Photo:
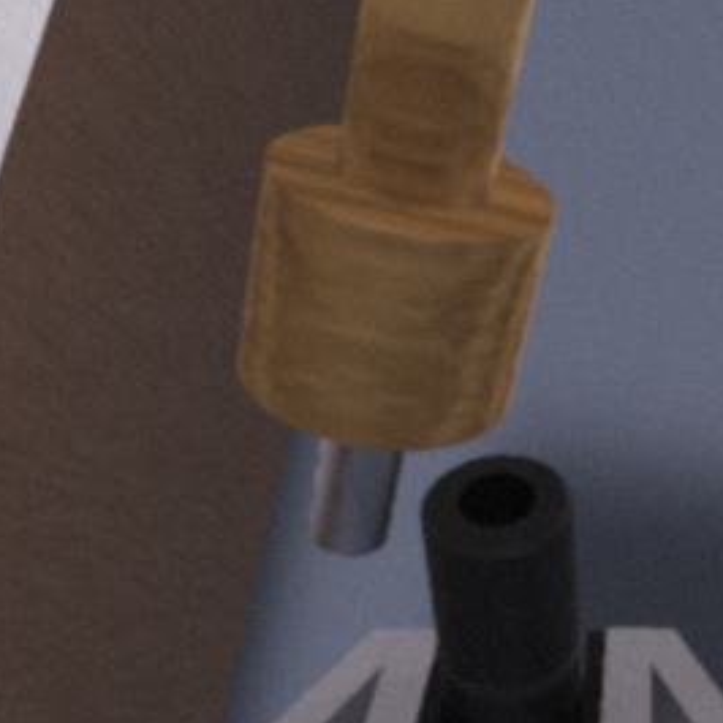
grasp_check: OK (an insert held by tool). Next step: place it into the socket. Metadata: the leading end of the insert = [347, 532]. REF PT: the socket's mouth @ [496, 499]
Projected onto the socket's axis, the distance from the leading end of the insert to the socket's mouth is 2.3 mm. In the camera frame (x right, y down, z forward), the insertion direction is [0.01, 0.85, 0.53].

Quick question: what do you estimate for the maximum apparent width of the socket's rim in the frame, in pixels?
81 px
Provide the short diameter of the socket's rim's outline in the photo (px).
54 px
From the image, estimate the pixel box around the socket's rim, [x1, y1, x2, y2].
[456, 472, 536, 527]
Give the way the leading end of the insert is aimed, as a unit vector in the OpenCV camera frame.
[-0.25, 0.89, 0.40]
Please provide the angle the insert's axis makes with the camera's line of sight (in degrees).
53 degrees
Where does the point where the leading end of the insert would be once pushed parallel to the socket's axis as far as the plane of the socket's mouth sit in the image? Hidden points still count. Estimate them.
[353, 567]
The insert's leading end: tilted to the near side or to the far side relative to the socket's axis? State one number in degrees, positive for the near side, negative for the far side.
5
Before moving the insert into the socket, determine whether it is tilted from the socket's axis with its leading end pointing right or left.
left
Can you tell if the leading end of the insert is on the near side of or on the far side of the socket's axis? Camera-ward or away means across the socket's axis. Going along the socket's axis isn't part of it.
near side
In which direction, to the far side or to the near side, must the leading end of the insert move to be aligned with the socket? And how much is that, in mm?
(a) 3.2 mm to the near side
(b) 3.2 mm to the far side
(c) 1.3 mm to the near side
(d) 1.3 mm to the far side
b
